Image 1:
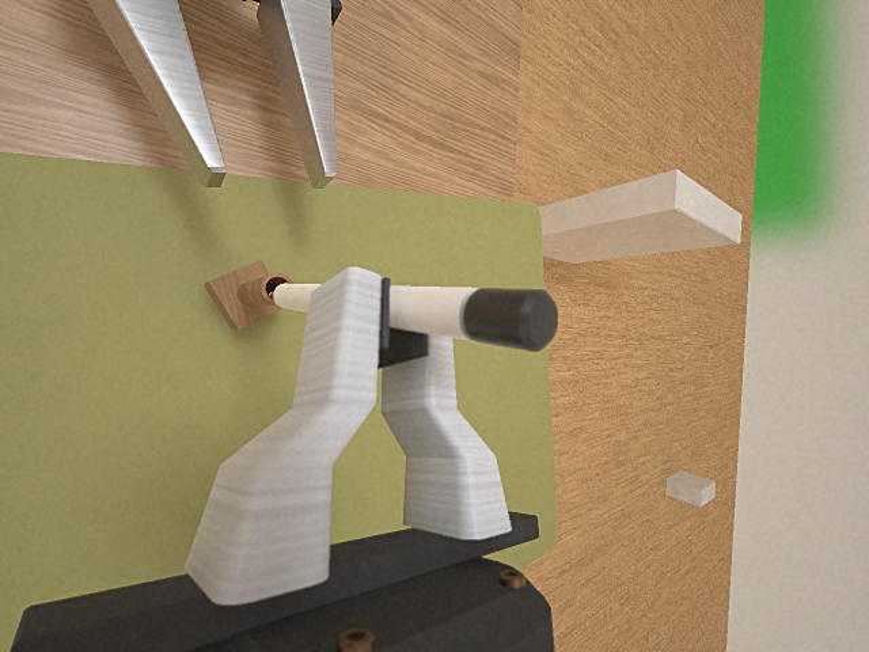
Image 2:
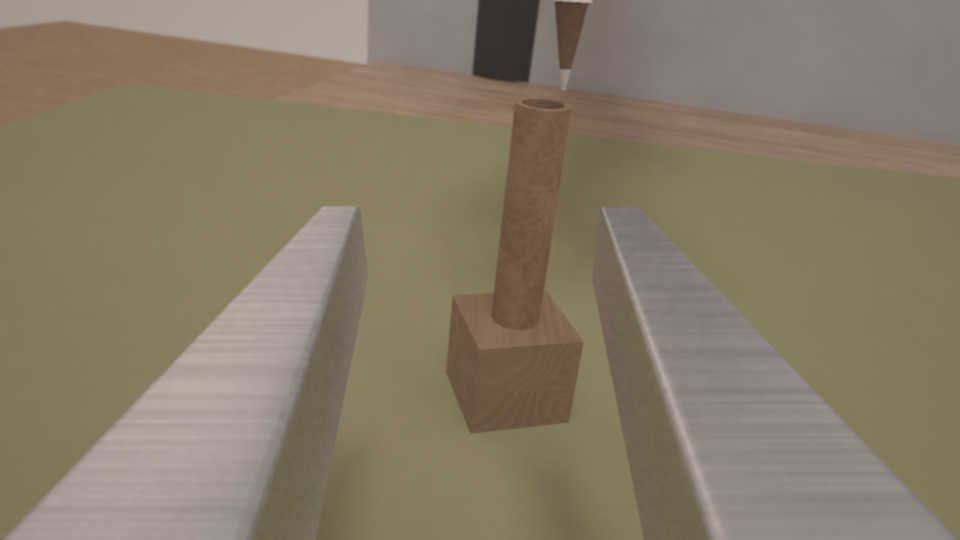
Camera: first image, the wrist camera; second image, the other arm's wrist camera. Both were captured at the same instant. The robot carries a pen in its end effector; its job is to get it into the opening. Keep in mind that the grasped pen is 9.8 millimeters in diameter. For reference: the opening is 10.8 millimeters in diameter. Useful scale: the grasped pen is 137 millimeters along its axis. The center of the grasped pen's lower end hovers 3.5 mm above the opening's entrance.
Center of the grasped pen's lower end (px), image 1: (270, 294)
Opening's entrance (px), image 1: (278, 288)
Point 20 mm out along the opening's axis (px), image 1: (291, 286)
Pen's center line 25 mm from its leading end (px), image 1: (290, 296)
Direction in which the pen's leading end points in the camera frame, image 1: [-0.65, -0.11, 0.76]
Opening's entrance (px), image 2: (543, 104)
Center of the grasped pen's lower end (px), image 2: (563, 90)
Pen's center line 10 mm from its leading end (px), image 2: (567, 49)
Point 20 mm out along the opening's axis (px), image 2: (554, 20)
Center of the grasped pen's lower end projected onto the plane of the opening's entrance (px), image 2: (561, 104)
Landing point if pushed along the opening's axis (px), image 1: (268, 294)

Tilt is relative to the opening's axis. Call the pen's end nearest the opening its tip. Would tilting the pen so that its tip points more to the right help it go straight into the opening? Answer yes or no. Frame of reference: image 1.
yes

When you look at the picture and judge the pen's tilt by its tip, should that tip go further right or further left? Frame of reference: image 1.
The tip should go further right.

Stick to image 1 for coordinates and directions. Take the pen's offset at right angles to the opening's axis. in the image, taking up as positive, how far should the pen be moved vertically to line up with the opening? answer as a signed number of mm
+2.8 mm

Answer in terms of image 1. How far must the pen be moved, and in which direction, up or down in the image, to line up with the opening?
2.8 mm up

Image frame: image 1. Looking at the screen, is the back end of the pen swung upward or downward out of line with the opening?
downward
